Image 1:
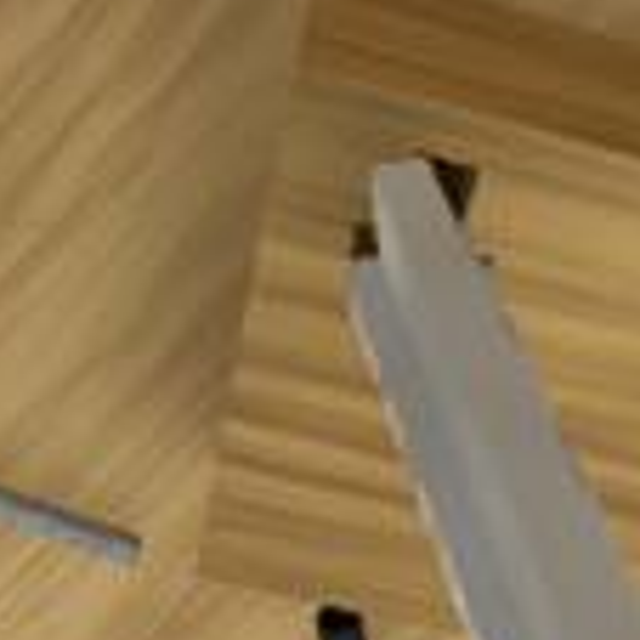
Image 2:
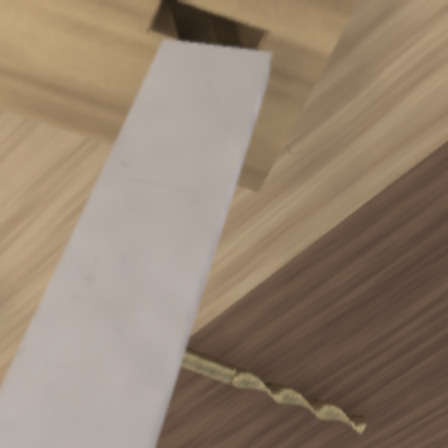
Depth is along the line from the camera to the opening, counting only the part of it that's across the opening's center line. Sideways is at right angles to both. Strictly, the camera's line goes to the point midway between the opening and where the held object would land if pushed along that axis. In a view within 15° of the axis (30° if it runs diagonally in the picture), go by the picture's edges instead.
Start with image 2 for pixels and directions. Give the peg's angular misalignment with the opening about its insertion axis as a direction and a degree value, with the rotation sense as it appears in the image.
anticlockwise 18.1 deg

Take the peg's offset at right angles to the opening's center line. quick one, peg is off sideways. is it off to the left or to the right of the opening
to the right

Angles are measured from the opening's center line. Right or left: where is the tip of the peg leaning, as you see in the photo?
right

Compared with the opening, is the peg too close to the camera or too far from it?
Too far

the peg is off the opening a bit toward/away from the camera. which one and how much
away, 2.7 mm

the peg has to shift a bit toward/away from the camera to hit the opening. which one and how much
toward, 2.7 mm
